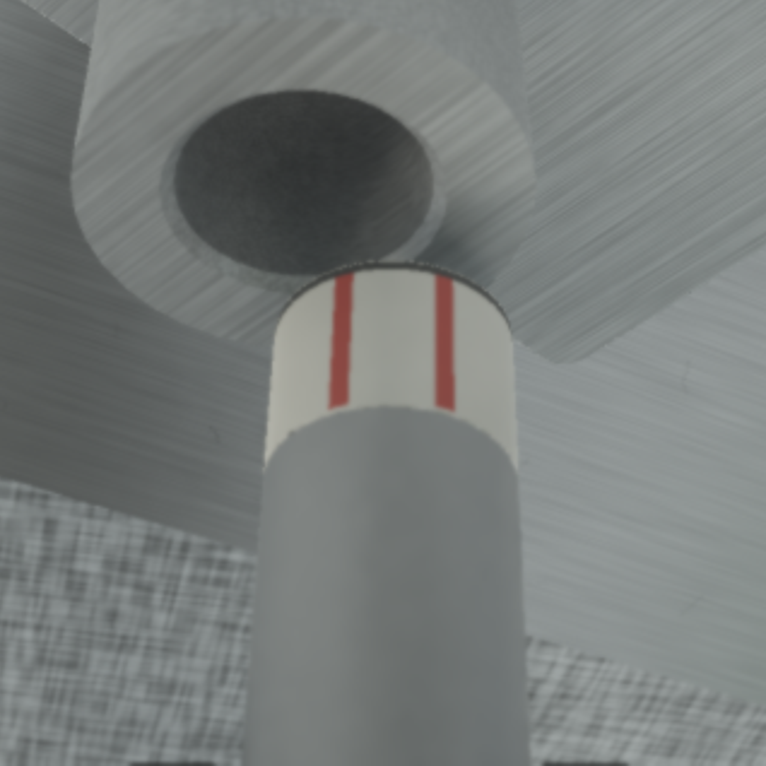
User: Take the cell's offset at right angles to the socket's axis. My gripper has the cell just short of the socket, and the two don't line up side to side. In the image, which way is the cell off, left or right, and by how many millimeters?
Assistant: Right, 7 mm
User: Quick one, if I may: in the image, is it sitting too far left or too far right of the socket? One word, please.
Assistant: right
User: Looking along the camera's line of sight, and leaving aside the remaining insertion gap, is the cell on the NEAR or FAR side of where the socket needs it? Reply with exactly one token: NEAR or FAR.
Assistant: FAR
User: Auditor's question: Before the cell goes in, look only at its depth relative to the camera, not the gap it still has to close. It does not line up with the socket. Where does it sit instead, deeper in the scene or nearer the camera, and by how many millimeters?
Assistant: Deeper in the scene, 10 mm
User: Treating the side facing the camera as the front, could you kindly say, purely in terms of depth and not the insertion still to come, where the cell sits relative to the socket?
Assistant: Behind it
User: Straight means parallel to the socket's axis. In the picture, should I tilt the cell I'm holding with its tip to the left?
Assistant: Yes
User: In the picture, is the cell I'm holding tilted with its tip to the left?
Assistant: No
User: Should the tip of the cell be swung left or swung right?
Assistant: It should be swung left.
